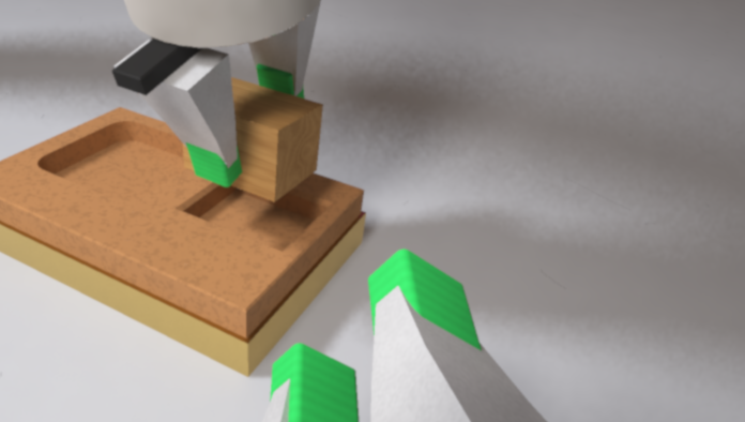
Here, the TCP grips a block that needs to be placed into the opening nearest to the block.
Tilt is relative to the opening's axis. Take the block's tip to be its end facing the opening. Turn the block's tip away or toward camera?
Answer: away

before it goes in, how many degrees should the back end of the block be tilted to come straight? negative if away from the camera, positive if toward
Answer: +2°

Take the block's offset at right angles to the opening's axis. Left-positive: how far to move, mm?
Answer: -2 mm

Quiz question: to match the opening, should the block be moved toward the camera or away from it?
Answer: Away from it

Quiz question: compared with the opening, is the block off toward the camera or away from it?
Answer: Toward it
